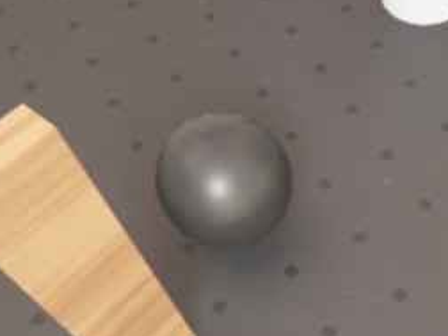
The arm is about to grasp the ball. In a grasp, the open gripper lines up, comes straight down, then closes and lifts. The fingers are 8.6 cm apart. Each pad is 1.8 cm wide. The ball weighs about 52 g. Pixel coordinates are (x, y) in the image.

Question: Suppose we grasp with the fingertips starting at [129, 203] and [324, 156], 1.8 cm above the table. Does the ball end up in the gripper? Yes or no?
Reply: Yes
